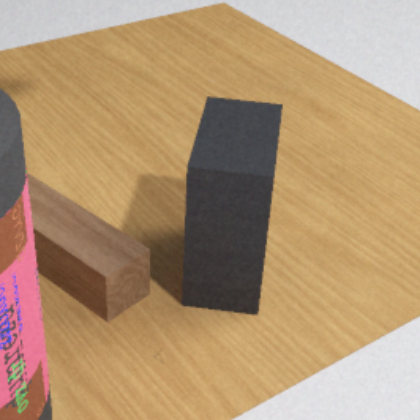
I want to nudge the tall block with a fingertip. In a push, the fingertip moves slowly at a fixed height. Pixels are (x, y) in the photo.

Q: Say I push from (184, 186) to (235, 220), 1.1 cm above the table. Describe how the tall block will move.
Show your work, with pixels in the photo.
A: In the photo, it goes mostly right.
The center of mass is at (232, 204). Projected to the push's height, it's at (229, 246).
The push's line passes above the center of mass.
Pushing right, above the center of mass, turns it clockwise.
Answer: It slides, and turns clockwise by about 15° (seen from above).
